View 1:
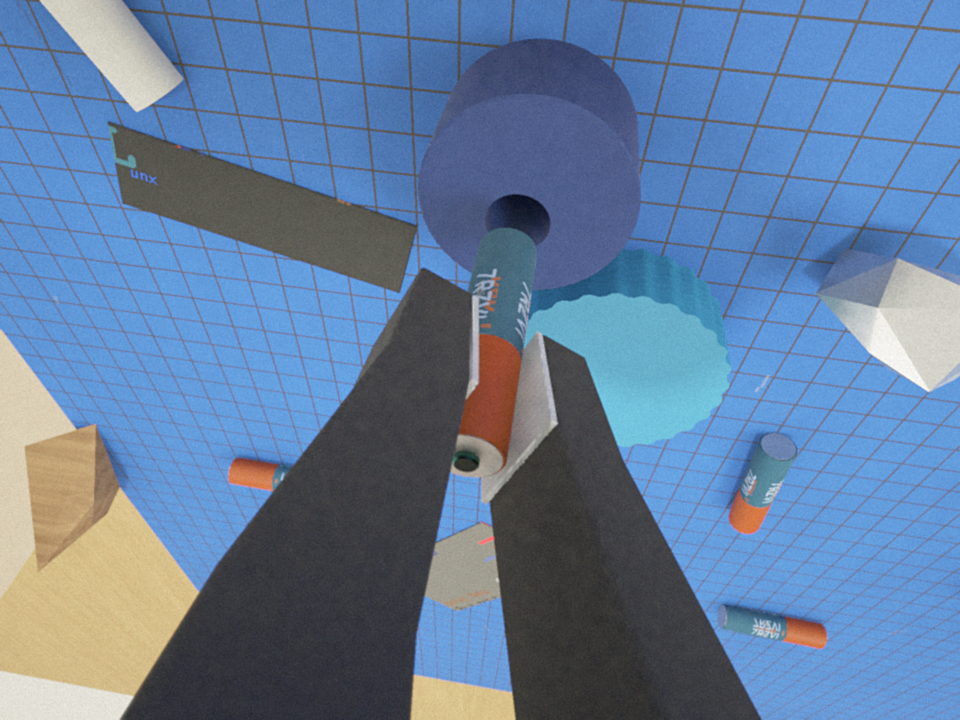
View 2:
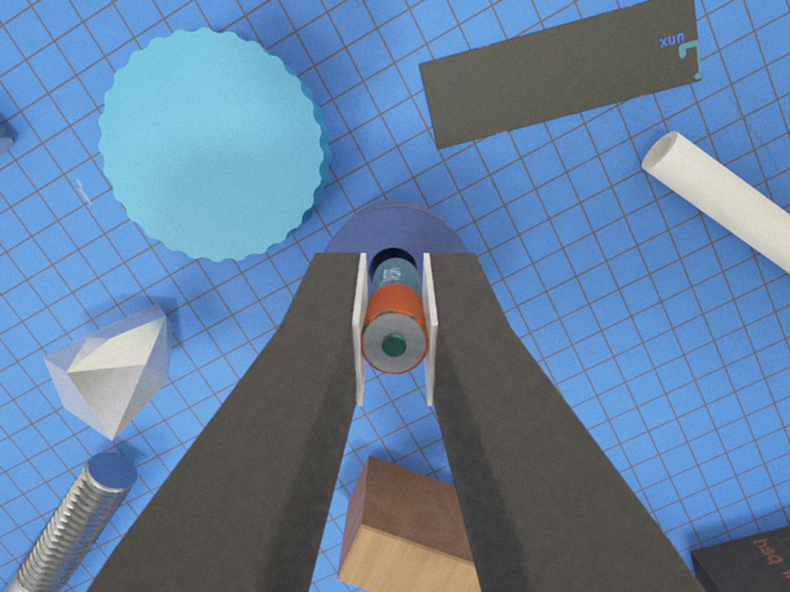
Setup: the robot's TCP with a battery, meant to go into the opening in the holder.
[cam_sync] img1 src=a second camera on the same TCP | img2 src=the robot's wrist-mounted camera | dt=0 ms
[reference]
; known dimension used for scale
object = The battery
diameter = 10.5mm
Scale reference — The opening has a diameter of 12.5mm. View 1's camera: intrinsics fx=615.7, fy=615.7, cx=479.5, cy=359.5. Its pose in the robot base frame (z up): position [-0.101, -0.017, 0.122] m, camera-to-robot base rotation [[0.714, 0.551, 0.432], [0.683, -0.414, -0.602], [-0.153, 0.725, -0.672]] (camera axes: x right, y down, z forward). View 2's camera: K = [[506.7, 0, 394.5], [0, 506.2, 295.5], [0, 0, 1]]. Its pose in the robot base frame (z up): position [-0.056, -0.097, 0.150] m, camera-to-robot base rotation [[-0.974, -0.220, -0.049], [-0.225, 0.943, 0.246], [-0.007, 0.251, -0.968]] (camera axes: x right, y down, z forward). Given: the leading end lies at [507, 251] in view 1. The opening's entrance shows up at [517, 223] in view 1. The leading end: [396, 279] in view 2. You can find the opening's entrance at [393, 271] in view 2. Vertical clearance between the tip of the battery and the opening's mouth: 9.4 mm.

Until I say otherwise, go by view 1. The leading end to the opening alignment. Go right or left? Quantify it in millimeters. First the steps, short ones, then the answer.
Leading end at [507, 251], opening at [517, 223]
Gap along the axis ≈ 9.4 mm
Pushed straight in, it lands at [513, 221]
Its miss has a component of 3.9 px left
Scale that way ≈ 5.32 px/mm
Offset = 3.9 / 5.32 = 0.7 mm
=> 0.7 mm right
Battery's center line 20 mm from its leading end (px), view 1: [492, 329]
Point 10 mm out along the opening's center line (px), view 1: [511, 255]
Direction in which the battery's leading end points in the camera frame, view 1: [0.15, -0.73, 0.67]
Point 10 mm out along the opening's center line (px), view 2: [392, 280]
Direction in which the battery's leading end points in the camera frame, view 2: [0.01, -0.25, 0.97]
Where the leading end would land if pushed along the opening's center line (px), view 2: [396, 271]
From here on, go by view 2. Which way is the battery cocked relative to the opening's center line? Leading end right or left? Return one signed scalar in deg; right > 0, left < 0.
0
